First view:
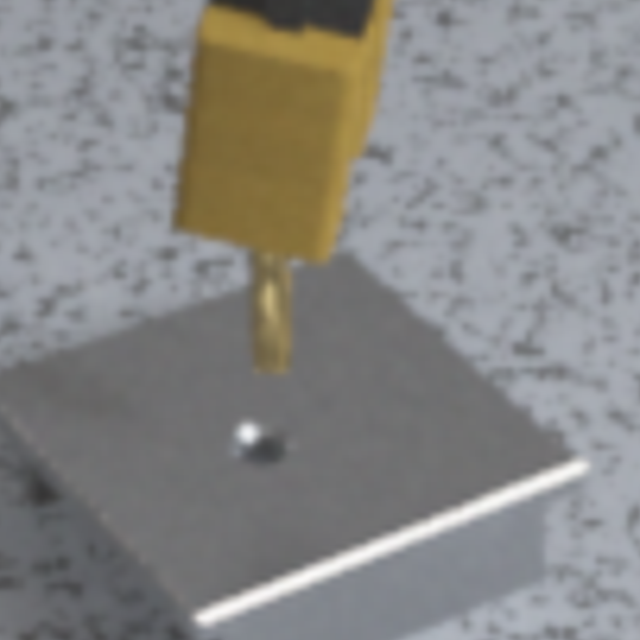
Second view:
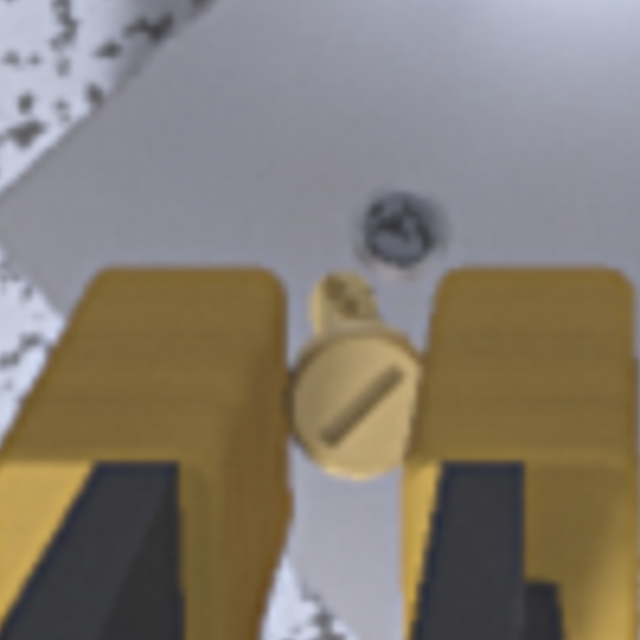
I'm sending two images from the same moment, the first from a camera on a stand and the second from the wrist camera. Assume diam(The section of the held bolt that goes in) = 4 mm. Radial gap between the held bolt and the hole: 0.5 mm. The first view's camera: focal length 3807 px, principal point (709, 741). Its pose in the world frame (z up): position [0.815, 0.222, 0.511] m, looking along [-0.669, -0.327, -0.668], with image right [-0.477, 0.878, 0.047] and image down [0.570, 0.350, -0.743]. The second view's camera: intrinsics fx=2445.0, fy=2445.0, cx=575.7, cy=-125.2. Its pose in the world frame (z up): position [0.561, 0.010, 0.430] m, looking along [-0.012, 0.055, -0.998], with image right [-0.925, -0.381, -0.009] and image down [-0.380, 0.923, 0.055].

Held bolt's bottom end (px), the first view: (271, 366)
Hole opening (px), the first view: (262, 444)
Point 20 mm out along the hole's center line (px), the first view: (255, 282)
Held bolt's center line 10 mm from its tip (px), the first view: (270, 275)
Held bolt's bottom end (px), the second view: (342, 302)
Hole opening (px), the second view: (399, 232)
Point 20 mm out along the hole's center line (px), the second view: (371, 303)
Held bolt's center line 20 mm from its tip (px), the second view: (358, 383)
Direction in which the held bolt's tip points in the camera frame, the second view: [-0.13, -0.04, 0.99]
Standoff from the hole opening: 11.8 mm
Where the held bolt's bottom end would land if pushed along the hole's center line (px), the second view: (361, 260)
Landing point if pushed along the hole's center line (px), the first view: (275, 461)

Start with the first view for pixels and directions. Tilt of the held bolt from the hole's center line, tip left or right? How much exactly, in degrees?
Left, 1°

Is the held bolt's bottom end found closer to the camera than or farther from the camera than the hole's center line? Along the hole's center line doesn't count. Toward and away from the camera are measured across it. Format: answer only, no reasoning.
Closer

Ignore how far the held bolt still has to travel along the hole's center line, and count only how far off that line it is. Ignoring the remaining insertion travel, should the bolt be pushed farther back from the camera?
Yes.

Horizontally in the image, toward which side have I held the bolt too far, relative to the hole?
The right.

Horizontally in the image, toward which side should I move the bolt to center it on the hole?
The left.

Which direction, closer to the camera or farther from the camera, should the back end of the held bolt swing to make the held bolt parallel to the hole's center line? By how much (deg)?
Closer, 8°

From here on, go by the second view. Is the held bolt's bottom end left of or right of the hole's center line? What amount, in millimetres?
Left, 2.5 mm

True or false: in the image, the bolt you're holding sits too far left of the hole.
True
